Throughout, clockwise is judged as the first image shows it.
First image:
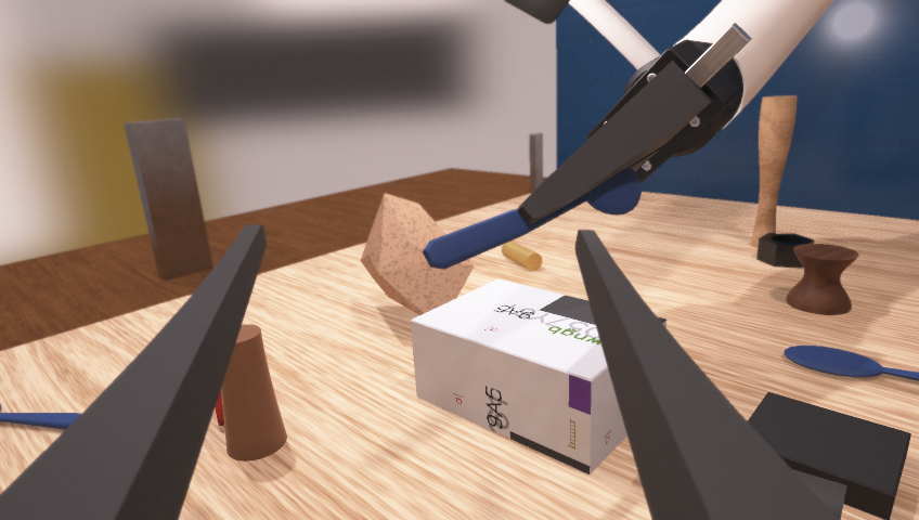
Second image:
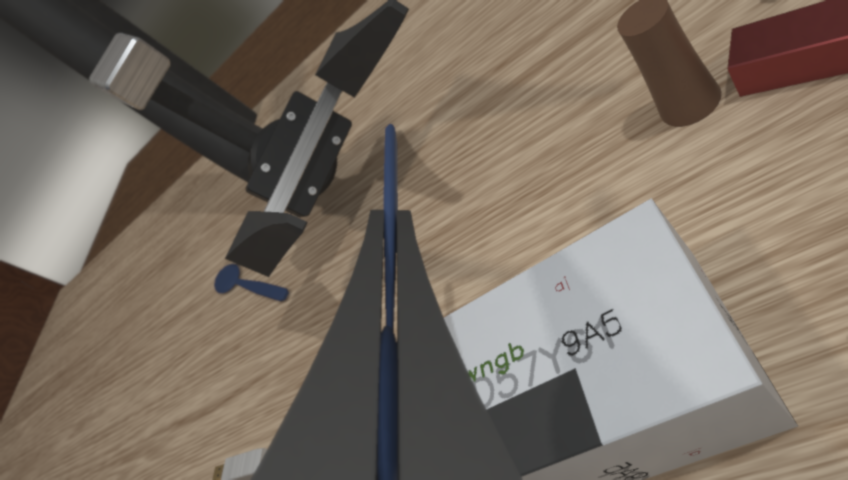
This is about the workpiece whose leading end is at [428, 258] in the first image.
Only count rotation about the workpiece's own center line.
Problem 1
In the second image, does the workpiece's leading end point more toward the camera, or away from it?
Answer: away
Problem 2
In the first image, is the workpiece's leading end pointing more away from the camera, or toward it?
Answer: toward
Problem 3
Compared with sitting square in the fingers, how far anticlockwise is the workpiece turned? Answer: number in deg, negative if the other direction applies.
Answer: -7
